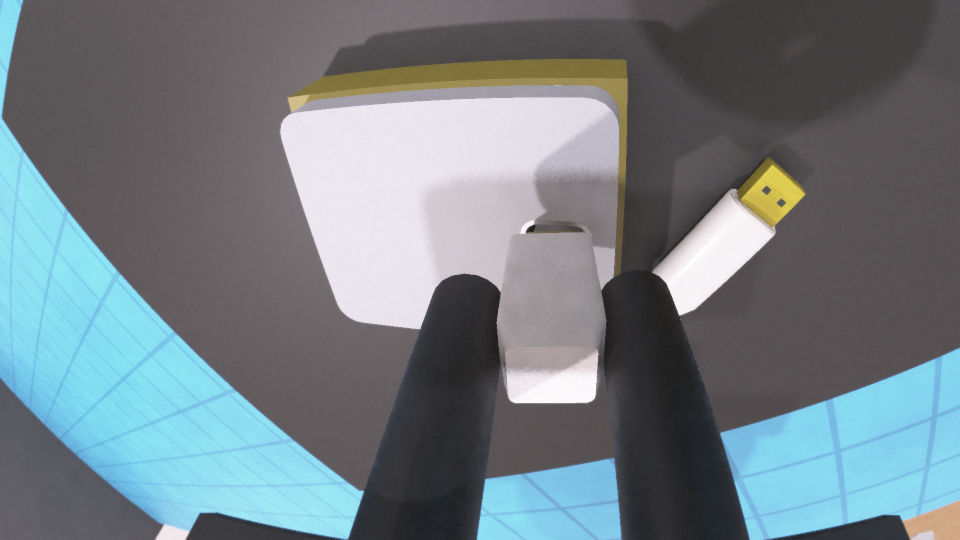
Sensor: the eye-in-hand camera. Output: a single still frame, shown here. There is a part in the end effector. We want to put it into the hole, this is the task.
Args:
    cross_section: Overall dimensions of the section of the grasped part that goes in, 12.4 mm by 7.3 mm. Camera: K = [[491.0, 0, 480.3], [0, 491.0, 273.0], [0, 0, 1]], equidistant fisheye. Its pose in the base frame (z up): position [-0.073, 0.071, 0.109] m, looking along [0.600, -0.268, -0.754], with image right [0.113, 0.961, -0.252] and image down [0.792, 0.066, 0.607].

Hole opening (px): (556, 241)
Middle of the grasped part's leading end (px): (550, 247)
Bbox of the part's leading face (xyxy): [519, 230, 580, 263]
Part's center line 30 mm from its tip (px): (551, 337)
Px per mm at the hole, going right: 4.8
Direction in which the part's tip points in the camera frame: [0.11, -0.50, 0.86]
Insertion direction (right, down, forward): [0.25, -0.61, 0.75]
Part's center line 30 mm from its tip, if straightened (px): (522, 355)
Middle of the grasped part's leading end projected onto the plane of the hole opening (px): (552, 238)
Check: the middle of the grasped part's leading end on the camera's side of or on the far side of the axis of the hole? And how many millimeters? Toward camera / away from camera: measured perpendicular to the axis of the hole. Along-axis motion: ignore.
0 mm
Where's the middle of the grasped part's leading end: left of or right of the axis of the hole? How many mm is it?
Left, 1 mm
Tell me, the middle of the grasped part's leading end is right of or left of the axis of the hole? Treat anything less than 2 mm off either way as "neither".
neither
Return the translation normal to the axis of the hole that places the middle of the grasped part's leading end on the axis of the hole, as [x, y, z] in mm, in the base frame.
[0.7, 0.8, 0.0]
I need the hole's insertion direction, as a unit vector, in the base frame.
[0.00, 0.00, -1.00]
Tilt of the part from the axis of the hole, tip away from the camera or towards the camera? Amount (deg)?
Away, 9°
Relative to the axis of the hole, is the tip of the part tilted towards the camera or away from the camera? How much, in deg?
Away, 9°
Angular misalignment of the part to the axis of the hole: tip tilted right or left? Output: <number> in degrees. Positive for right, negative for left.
-7
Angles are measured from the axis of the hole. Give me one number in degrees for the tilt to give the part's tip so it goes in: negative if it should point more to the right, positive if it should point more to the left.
-7°
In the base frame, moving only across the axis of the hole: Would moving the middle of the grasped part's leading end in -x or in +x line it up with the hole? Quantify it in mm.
+x, 1 mm
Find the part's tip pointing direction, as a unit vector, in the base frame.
[0.13, -0.15, -0.98]
